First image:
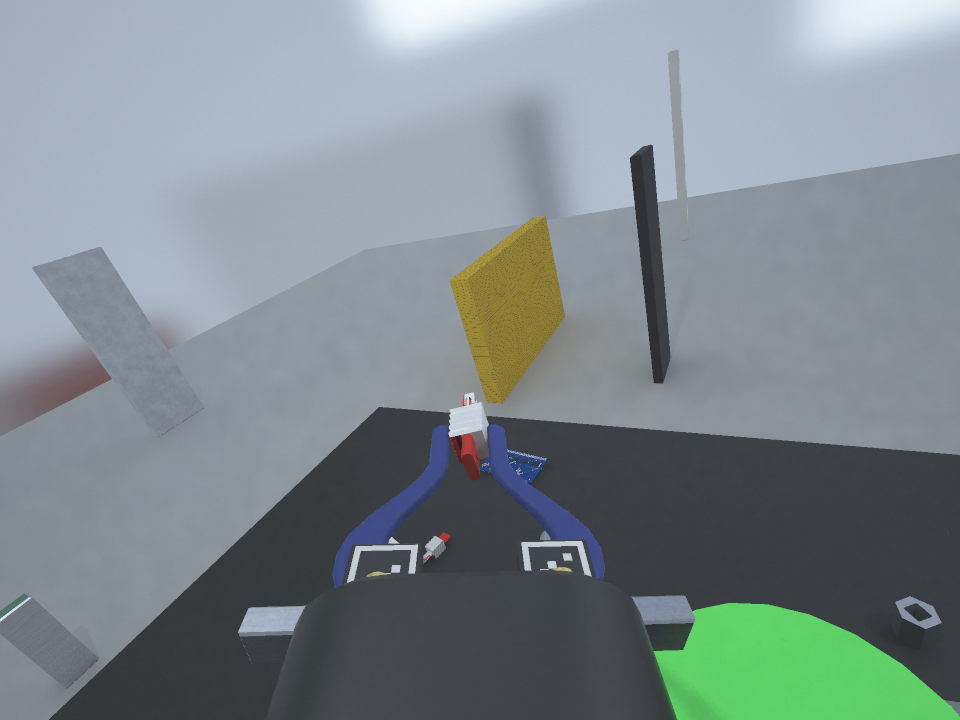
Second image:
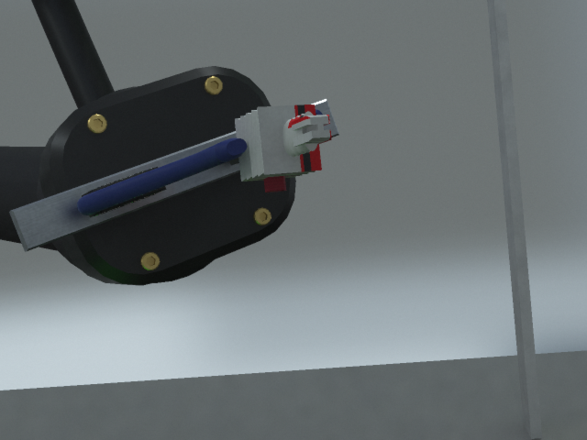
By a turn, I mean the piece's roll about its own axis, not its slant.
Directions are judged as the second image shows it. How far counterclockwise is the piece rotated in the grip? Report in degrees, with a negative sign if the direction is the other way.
-15
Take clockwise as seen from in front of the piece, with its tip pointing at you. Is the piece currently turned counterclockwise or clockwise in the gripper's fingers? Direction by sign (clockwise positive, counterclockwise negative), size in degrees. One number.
15
